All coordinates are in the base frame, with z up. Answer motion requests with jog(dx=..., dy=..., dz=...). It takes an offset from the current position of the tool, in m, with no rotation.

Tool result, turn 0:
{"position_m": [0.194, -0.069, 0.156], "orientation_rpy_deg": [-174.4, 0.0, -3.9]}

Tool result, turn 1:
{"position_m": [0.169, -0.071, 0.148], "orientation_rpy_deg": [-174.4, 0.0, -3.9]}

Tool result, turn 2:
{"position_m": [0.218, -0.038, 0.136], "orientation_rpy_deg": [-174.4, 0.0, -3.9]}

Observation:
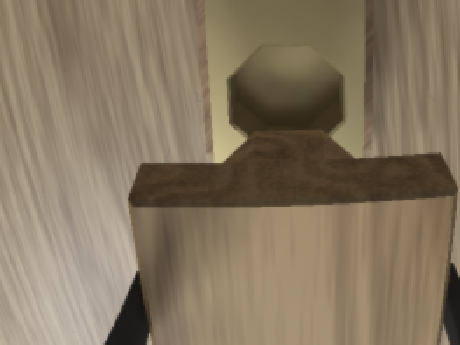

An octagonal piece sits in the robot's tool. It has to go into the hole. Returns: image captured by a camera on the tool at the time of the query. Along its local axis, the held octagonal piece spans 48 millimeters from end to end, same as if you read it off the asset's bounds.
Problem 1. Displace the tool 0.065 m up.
jog(dx=0.000, dy=0.000, dz=0.065)
